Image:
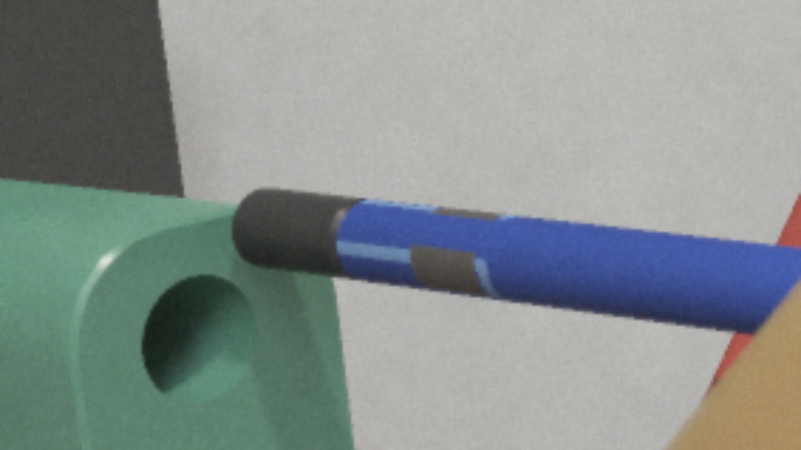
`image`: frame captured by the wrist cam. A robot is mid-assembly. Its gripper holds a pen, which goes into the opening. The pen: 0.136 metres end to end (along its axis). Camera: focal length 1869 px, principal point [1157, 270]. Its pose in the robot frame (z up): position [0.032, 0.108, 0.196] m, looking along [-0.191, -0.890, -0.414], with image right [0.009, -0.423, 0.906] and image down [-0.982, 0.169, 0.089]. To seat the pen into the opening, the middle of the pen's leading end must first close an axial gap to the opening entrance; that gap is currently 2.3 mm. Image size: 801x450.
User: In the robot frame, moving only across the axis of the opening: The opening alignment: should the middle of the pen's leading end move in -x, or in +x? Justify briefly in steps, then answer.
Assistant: Move down in the image ≈ 10.5 mm, along [-0.96, 0.28, 0.00]
Move away from the camera ≈ -2.0 mm, along [-0.28, -0.96, 0.00]
x: 10.5 × -0.96 + -2.0 × -0.28 = -9.5 mm
=> -x
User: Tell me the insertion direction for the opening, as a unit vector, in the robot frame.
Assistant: [0.00, 0.00, -1.00]
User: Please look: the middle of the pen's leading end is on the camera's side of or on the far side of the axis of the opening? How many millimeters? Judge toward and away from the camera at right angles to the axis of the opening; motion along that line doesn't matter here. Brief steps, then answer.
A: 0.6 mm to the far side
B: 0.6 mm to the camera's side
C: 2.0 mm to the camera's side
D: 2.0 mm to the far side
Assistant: Leading end at [258, 226], opening at [200, 339]
Gap along the axis ≈ 2.3 mm
Pushed straight in, it lands at [240, 224]
Its miss has a component of 19.9 px away from the camera
Scale that way ≈ 9.8 px/mm
Offset = 19.9 / 9.8 = 2.0 mm
=> D
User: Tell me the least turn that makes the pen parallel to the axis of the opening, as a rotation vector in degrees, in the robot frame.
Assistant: [0, 1, 0]
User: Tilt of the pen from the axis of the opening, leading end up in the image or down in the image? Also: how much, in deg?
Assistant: up, 1°
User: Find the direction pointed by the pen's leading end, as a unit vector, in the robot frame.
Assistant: [0.01, 0.00, -1.00]
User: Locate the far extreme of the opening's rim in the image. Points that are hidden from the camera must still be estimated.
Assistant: [255, 344]
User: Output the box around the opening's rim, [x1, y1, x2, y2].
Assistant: [141, 274, 256, 403]
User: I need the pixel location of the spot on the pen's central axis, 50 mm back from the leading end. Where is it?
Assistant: [713, 283]
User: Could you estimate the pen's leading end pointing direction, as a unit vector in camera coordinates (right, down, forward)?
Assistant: [-0.90, -0.10, 0.42]
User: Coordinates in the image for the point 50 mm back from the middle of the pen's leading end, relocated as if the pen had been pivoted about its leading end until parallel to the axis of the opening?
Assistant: [715, 277]
